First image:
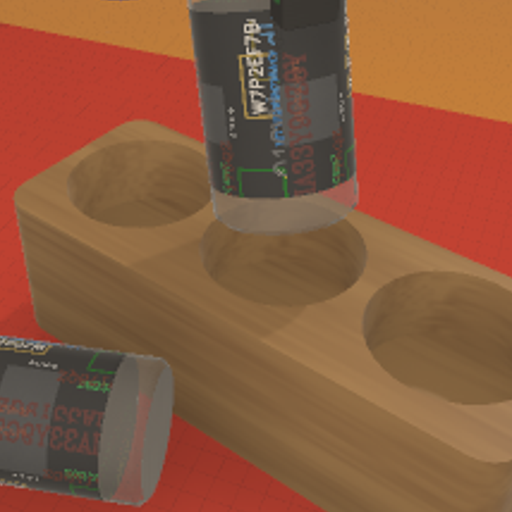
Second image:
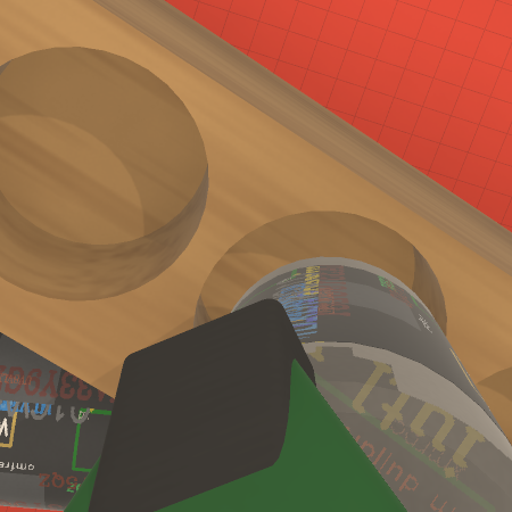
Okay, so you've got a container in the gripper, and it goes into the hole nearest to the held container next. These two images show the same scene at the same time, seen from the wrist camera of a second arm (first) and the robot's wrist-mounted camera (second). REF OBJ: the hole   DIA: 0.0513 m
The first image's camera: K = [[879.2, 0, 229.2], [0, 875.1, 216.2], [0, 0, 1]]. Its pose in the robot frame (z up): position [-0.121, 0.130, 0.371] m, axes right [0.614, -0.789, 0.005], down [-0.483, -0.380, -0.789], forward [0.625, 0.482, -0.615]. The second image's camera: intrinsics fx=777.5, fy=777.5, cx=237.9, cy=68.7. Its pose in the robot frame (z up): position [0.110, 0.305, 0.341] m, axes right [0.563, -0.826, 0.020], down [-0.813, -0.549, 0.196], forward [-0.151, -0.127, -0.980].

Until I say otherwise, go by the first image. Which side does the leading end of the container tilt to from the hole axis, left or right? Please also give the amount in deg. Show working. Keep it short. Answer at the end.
Leading end at (285,209)
50 mm back along its center line: (270,42)
If it were straight, that would be at (294,58)
The difference has a component of 25.2 px left
At about 3.73 px/mm, that's 25.2 / 3.73 = 6.8 mm
Its tail end leans asin(6.8 / 50) = 8° that way, so its leading end points right
So: right, 8 degrees
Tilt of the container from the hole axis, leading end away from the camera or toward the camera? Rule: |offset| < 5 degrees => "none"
toward
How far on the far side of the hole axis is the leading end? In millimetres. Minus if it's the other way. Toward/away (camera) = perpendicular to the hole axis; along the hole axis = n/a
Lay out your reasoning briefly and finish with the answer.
The first image: leading end at (285,209), hole at (283,248)
The second image: leading end at (331,373), hole at (320,330)
Let g be the gap along the axis, d the offset away from the first image's camera, and s the offset to the right in the first image
s ≈ 0.1 mm
In the first image it looks 11.6 mm out along the axis: 0.77 g + 0.64 d = 11.6
In the second image it looks 7.6 mm out along the axis: 0.51 g - 0.83 d + 0.21 s = 7.6
Solving: g = 15.0 mm, d = 0.1 mm
So: 0.1
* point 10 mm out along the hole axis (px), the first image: (284,223)
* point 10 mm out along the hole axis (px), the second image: (327,358)
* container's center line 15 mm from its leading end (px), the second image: (332,401)
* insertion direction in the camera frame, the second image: [-0.02, -0.20, 0.98]
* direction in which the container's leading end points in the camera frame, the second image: [0.11, 0.09, 0.99]
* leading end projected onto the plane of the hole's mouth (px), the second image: (321,330)
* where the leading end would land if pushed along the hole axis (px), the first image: (283,248)
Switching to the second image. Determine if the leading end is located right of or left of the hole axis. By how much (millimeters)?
right, 0.1 mm
